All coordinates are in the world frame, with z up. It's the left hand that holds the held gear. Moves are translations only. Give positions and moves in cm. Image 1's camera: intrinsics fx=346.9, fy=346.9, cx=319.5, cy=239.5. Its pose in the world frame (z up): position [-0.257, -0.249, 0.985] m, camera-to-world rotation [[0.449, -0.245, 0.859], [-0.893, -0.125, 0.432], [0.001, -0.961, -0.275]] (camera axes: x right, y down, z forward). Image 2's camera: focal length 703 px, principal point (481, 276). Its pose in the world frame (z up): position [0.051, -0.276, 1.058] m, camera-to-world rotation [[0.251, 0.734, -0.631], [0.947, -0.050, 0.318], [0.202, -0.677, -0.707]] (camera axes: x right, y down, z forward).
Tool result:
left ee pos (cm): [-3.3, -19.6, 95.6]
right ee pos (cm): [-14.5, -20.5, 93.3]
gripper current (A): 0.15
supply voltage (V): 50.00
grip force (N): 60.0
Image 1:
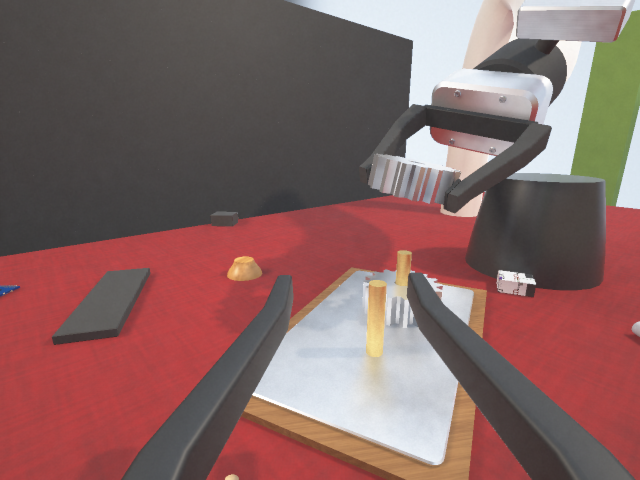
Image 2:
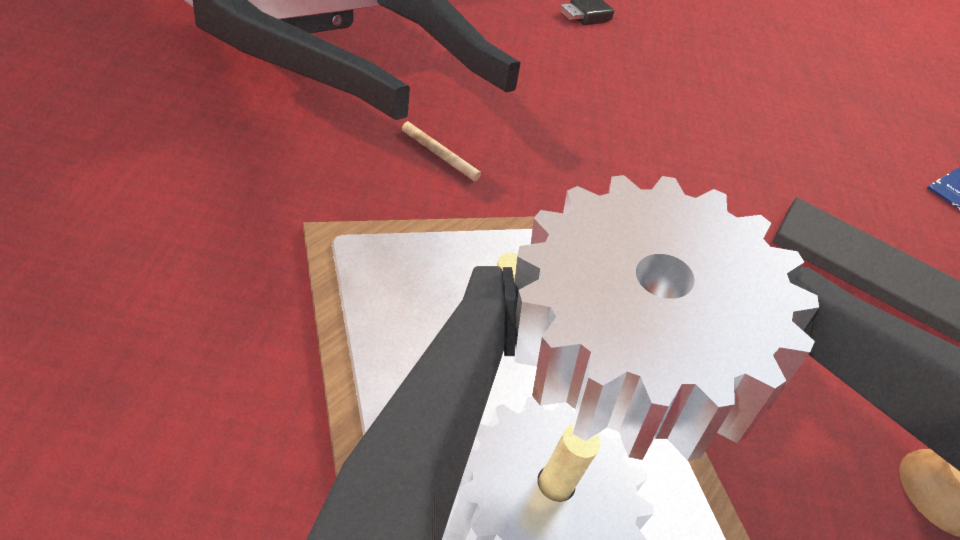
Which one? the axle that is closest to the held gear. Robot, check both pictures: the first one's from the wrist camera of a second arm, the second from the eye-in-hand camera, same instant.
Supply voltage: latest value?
50.00 V
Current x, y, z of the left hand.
[-3.3, -19.6, 95.6]
